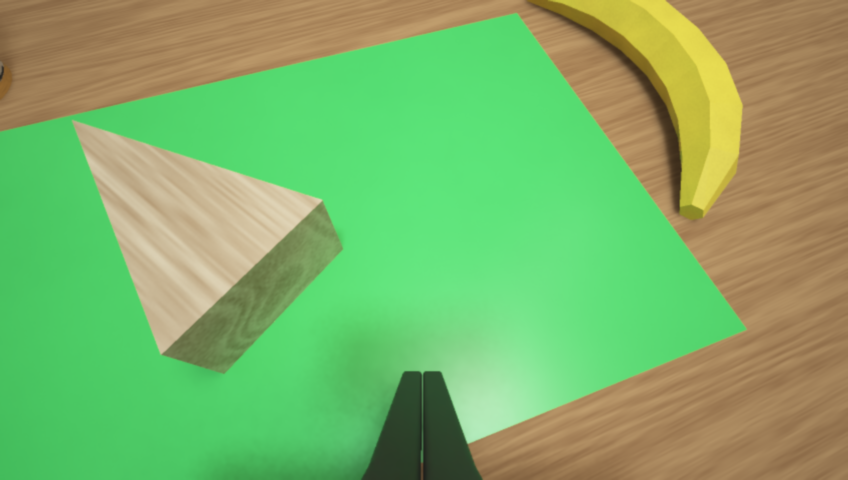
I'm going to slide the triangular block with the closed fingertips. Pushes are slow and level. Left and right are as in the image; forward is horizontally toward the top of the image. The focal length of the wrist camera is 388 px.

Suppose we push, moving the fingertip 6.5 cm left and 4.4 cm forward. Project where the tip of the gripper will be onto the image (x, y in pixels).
[249, 266]

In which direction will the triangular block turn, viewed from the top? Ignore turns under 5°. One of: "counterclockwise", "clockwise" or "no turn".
no turn
